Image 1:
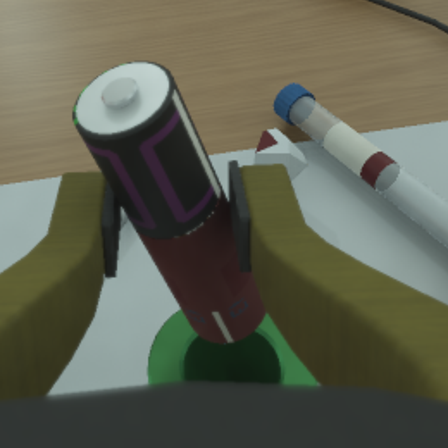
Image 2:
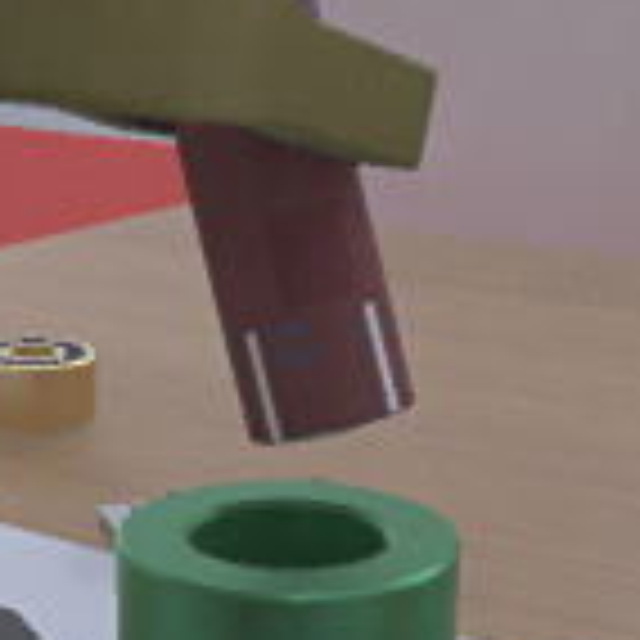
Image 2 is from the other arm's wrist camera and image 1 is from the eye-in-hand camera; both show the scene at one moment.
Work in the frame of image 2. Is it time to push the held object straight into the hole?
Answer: Not yet. Tilt the held object's tail end 15 degrees to the right and 8 degrees nearer to the camera, pivoting on its lower end. Move the held object 3.6 mm to the left and 4.8 mm nearer to the camera. Then slide it straight in.
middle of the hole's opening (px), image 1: [231, 364]
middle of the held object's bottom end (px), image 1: [227, 304]
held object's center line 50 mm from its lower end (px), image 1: [121, 96]
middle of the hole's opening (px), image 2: [288, 532]
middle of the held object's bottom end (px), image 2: [333, 423]
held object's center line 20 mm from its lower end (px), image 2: [275, 192]
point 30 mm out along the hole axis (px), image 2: [295, 172]
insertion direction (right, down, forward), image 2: [-0.03, 0.99, 0.12]
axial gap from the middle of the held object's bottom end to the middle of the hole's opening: 8.0 mm
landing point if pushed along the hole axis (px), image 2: [331, 514]
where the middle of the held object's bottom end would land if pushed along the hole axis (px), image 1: [227, 333]
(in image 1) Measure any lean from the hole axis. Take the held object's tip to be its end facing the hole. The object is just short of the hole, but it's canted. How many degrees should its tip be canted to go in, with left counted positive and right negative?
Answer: +16°
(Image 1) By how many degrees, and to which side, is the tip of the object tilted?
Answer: 16° to the right
